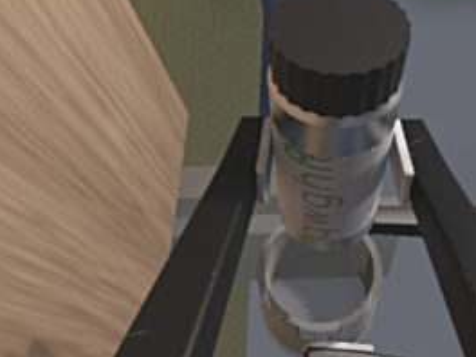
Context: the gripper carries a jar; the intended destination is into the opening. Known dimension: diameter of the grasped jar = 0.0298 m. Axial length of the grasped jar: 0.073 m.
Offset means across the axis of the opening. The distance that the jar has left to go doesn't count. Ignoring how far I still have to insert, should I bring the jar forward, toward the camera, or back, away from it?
I should bring it forward.

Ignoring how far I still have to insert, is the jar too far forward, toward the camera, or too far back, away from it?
It's too far back.

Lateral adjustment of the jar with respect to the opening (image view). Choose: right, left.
Left

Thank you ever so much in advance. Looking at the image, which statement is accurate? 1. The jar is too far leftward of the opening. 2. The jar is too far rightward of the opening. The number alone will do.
2

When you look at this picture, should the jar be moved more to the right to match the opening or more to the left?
left
